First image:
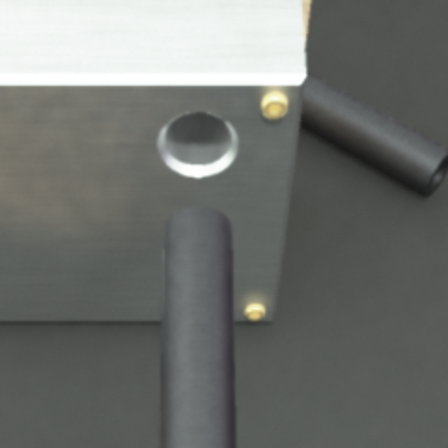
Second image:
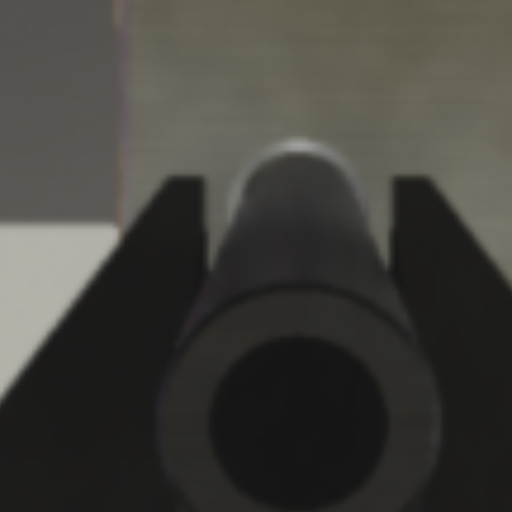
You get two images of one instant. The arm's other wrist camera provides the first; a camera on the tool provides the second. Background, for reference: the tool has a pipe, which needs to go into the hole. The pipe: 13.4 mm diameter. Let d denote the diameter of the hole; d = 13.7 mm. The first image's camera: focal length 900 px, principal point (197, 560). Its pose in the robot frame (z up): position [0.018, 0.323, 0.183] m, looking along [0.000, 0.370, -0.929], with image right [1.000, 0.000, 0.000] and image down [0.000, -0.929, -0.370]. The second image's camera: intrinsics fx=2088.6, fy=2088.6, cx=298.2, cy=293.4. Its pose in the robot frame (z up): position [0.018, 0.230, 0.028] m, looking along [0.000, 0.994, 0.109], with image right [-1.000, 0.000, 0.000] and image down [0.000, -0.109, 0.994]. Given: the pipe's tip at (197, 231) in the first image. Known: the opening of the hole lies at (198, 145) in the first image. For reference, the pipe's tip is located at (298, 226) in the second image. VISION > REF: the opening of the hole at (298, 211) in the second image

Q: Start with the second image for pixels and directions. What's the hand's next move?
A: It's lined up and straight, so push it straight in.
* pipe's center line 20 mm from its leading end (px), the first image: (197, 316)
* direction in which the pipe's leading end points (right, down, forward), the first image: [0.00, -0.93, 0.37]
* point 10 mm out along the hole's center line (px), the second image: (298, 217)
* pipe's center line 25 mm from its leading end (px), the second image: (298, 247)
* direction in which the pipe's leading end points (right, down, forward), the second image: [0.00, -0.11, 0.99]
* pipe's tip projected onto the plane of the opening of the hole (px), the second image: (298, 211)
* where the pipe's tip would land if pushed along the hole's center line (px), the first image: (197, 145)
